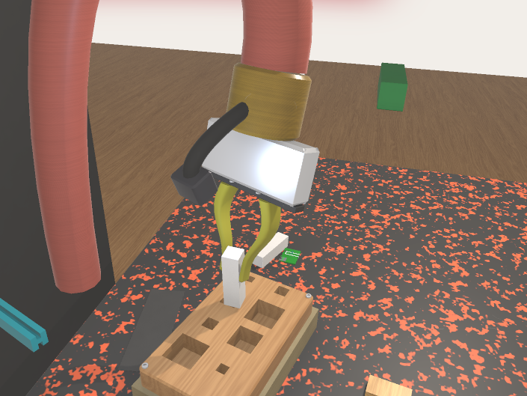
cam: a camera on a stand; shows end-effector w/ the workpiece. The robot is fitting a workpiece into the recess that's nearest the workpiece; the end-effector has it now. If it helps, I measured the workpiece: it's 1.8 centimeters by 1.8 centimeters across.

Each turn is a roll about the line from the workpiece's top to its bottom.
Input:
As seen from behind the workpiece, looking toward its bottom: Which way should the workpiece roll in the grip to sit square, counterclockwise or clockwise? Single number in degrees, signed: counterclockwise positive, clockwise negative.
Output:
-23

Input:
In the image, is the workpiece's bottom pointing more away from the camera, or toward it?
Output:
Away

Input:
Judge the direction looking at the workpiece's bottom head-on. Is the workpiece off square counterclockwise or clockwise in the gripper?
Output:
Clockwise

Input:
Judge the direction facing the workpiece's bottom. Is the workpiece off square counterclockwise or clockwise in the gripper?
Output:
Clockwise
